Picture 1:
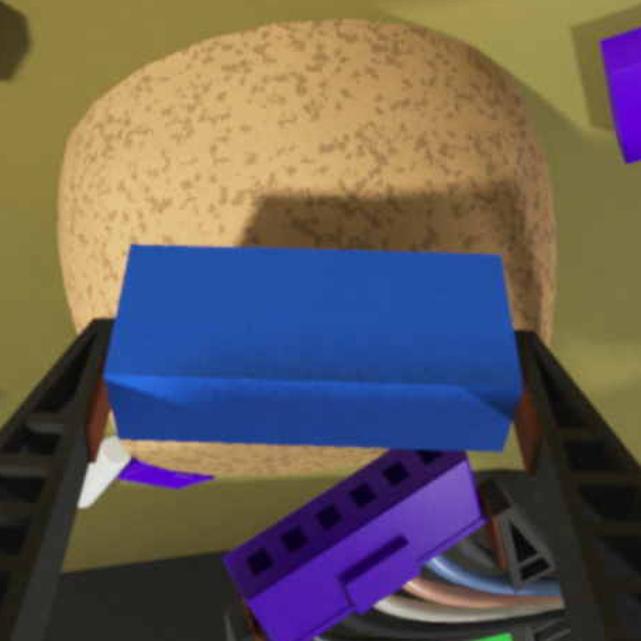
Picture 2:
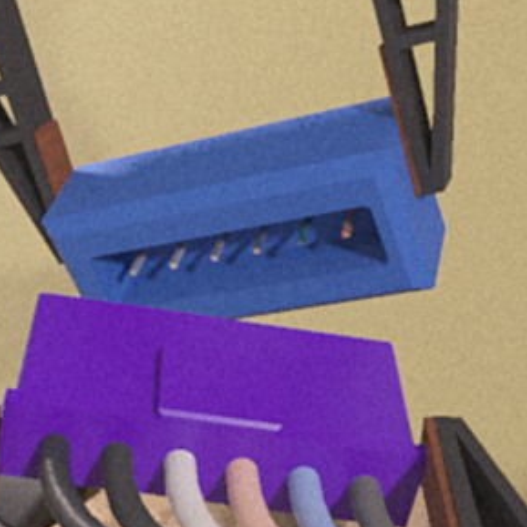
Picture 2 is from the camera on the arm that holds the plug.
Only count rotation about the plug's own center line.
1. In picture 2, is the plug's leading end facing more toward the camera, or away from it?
away
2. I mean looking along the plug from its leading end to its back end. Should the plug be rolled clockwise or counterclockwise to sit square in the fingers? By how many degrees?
8° clockwise
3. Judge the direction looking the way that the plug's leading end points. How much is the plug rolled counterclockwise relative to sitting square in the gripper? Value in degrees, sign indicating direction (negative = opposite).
-8
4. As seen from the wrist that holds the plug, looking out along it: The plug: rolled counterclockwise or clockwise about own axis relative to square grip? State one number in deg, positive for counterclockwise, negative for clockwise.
-8
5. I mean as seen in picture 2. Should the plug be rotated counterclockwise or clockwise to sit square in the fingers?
counterclockwise
